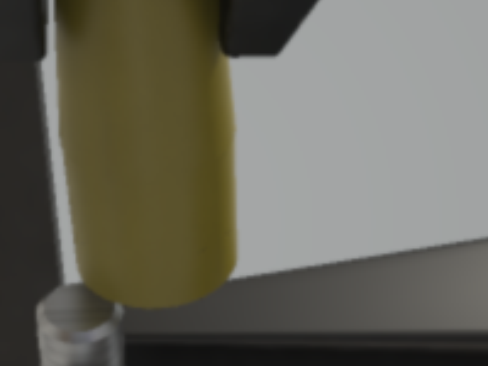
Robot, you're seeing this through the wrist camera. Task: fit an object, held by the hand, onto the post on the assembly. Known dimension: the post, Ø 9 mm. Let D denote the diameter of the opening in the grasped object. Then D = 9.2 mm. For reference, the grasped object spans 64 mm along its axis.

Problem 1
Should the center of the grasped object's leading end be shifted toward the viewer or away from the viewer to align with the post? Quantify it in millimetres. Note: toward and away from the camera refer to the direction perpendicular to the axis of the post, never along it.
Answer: Toward, 6 mm
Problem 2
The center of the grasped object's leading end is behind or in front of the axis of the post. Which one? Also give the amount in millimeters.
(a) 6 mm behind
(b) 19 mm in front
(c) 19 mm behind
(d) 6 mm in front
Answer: a
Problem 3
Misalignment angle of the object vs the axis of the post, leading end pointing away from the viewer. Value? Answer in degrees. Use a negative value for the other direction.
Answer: -4
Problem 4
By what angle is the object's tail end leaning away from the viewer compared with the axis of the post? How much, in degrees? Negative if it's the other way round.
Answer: 4
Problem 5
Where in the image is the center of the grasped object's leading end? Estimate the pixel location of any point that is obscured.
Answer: (156,257)
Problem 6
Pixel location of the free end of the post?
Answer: (79,306)
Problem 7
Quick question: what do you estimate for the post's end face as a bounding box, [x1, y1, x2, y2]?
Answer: [43, 282, 114, 332]
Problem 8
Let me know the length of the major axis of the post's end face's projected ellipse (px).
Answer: 71 px
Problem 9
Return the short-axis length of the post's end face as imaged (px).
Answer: 50 px
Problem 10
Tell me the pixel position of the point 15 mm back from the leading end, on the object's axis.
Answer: (147,138)
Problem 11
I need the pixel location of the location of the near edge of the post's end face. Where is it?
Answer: (79,332)
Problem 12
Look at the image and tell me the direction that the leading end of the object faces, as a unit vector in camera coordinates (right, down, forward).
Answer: [0.09, 0.81, 0.59]
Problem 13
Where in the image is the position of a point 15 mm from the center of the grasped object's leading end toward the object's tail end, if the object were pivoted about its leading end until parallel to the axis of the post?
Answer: (155,144)
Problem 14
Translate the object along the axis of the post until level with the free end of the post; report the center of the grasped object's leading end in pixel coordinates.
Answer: (156,263)
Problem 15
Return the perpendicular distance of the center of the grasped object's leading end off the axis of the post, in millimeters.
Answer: 10 mm
